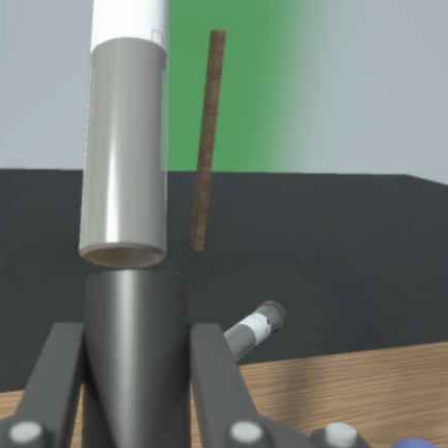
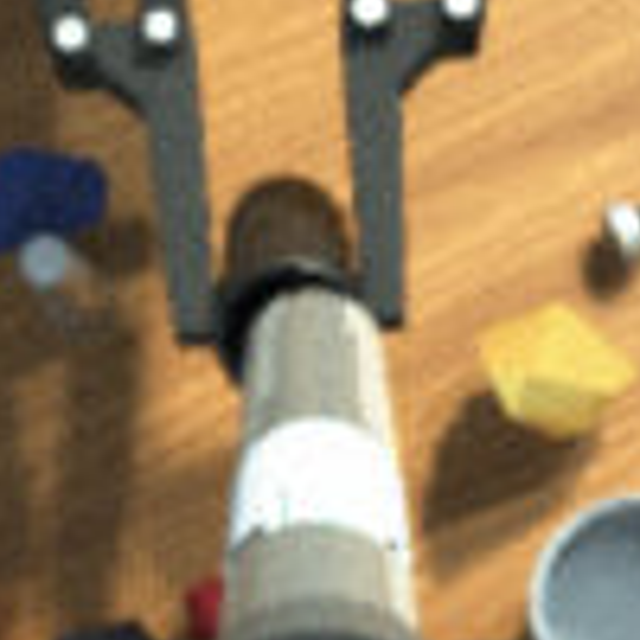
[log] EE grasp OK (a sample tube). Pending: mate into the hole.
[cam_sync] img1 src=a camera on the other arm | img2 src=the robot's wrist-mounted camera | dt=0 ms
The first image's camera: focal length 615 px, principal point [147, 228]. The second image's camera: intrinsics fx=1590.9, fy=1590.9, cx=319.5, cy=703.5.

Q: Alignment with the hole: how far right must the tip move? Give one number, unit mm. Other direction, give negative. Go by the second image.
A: -3.7

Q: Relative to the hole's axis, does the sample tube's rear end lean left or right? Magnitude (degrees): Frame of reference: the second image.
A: 1° left

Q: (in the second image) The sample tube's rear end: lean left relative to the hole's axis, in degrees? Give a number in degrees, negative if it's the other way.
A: 1

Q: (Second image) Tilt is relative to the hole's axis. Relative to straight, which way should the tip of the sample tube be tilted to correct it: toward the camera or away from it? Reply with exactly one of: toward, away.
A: away

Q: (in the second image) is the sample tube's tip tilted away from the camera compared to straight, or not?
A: no
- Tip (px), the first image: [122, 258]
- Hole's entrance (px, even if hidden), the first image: [137, 279]
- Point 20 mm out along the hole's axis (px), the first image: [137, 201]
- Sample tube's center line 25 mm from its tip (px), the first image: [125, 165]
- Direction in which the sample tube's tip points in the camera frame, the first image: [-0.02, 0.95, -0.31]
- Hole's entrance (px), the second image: [290, 338]
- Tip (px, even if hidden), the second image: [314, 356]
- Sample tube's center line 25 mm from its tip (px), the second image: [315, 413]
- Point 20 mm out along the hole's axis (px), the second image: [291, 377]
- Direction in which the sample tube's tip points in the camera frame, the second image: [-0.01, -0.52, 0.86]
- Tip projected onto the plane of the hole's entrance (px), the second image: [313, 345]
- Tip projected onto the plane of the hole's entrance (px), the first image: [122, 281]

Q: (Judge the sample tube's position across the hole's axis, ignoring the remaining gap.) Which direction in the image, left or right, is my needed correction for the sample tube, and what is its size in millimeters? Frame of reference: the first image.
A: Right, 3.6 mm

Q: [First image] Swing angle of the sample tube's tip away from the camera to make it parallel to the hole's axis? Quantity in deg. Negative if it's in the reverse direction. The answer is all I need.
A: 2
